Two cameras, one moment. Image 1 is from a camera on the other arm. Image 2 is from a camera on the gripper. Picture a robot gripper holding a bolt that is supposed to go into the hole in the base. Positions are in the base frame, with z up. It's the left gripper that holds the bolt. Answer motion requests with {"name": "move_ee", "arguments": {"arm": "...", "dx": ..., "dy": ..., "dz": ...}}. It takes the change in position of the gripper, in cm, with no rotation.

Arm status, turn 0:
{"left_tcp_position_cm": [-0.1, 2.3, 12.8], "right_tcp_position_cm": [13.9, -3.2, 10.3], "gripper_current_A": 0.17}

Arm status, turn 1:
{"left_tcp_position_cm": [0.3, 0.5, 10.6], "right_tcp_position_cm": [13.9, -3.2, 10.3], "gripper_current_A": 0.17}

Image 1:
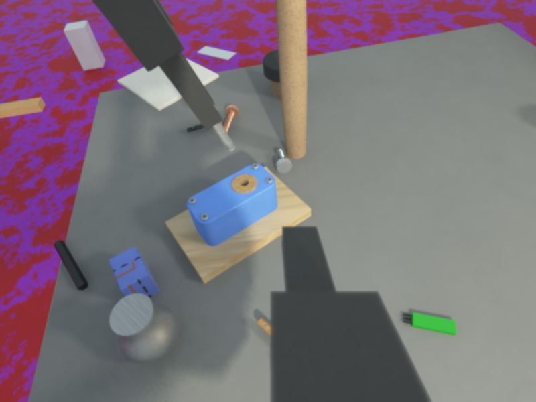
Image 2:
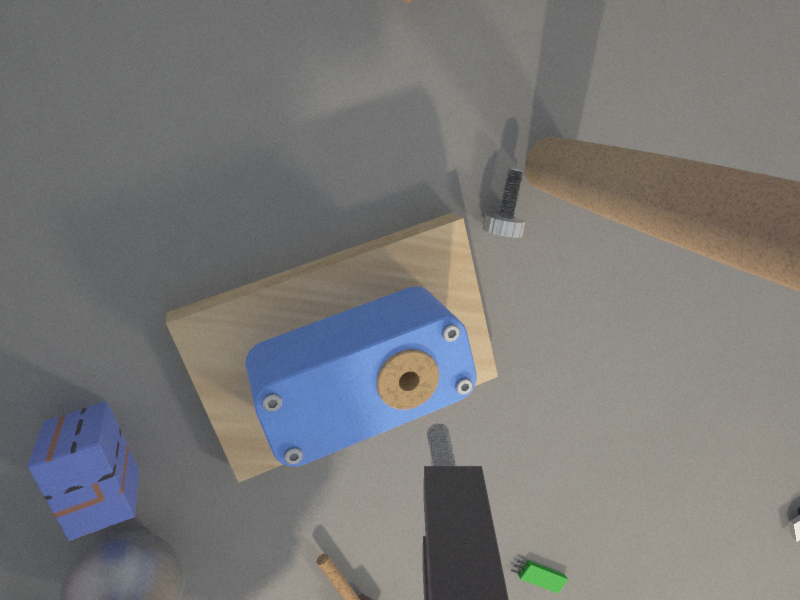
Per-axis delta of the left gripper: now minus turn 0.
[0.4, -1.8, -2.2]
